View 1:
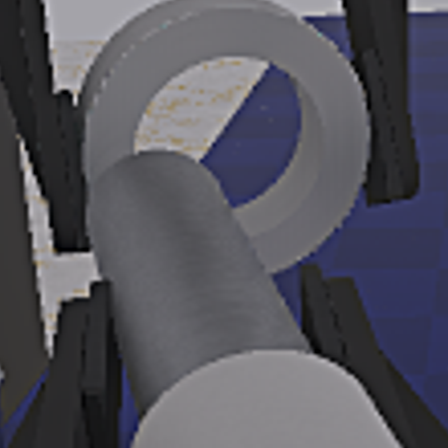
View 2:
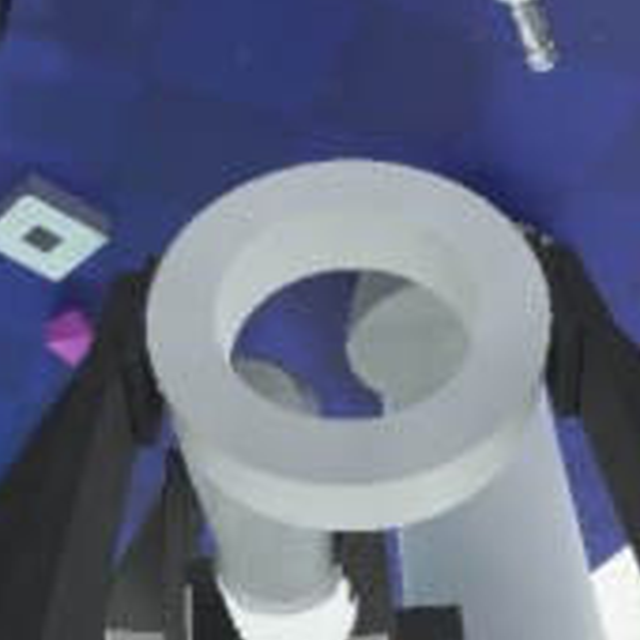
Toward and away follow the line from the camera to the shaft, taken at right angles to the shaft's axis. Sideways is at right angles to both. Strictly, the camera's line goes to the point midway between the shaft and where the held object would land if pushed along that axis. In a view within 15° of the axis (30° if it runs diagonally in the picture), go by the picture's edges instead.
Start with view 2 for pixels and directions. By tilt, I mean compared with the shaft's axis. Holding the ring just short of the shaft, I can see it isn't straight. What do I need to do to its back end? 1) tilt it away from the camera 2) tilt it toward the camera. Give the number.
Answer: 2
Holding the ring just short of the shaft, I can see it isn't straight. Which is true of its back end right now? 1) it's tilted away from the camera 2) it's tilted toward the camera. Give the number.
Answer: 1
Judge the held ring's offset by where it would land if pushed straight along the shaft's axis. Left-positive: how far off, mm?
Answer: -13.3 mm
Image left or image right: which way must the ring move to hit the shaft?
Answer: Image left
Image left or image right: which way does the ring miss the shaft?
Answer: Image right
